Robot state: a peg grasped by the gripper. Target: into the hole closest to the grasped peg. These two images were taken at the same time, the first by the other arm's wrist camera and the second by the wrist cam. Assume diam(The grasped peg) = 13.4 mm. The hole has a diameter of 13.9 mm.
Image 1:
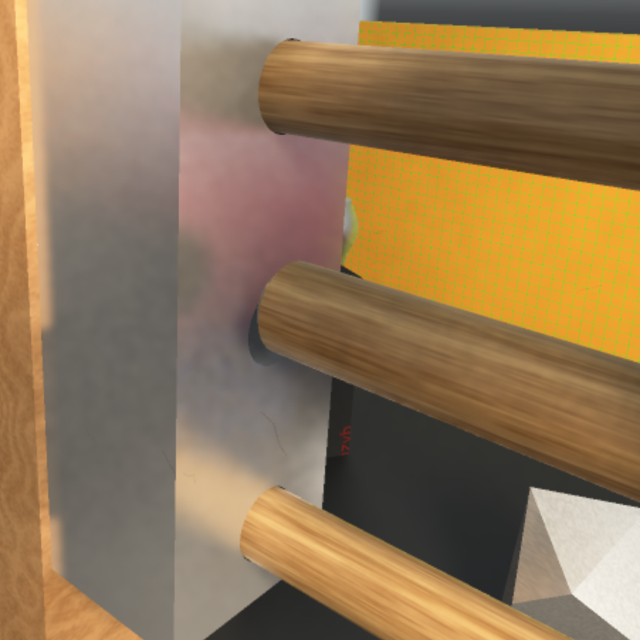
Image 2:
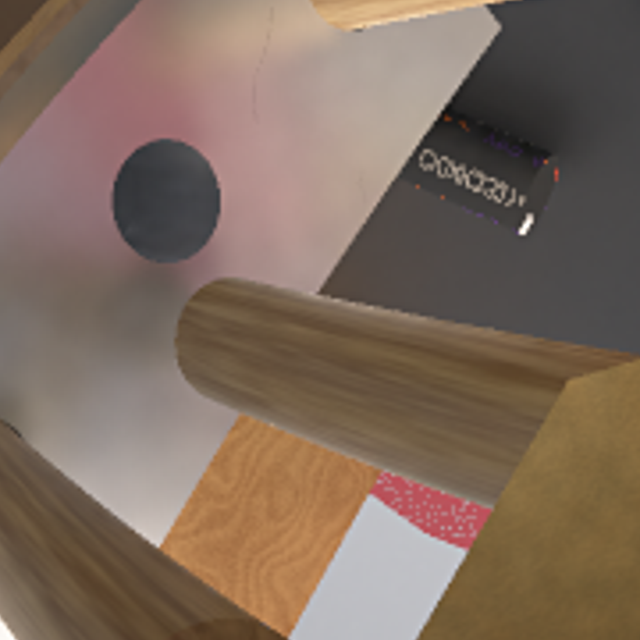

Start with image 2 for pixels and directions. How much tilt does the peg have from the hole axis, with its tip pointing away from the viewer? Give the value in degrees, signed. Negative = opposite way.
-2
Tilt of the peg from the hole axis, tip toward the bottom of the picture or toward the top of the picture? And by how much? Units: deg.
up, 1°
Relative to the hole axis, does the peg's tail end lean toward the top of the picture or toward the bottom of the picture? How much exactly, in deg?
down, 1°
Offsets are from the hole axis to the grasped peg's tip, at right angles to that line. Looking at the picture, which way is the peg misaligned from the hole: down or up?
Down
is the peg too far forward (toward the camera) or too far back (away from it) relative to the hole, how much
too far back, 5.1 mm
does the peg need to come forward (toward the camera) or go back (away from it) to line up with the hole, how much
forward, 5.1 mm
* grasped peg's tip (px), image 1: x=281, y=303
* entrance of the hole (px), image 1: x=275, y=325
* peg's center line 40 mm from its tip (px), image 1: x=568, y=406
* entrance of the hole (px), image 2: x=167, y=201
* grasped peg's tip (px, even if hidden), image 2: x=223, y=338
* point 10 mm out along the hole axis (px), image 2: x=204, y=203
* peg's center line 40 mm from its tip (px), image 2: x=473, y=413
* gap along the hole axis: 9.0 mm
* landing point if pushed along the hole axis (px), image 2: x=188, y=327
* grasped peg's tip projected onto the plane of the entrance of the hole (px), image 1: x=232, y=287
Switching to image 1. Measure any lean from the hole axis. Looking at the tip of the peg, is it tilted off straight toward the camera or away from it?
Away
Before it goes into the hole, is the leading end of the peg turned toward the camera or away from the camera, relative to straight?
away
